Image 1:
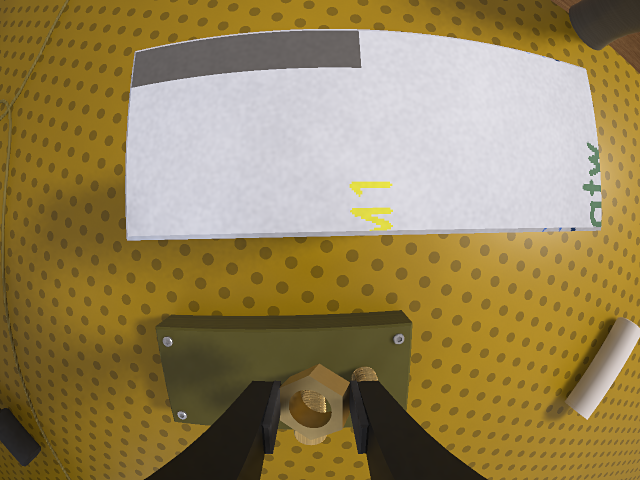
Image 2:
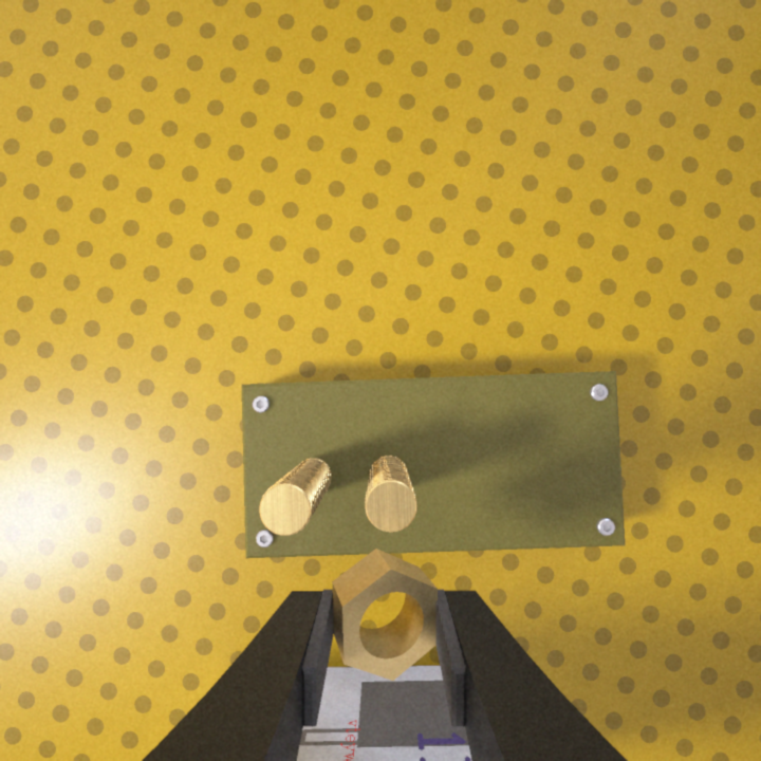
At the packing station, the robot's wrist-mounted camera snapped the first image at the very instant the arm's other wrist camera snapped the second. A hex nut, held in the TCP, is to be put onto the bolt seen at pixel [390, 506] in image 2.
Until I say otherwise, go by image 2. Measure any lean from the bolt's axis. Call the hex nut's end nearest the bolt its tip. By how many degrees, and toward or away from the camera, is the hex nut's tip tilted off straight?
4.6 degrees, toward the camera.
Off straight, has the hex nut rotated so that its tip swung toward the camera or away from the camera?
Toward the camera
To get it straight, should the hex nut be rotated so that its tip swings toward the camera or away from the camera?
Away from the camera
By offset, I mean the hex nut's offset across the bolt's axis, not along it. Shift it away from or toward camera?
Toward
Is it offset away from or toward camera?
Away
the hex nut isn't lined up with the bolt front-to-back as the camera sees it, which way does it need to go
forward, toward the camera
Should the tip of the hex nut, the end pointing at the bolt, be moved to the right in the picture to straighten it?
Yes
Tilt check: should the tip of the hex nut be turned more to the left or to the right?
right
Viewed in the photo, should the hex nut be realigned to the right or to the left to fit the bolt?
Right
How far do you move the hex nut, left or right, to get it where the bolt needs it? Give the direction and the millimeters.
2.7 mm right
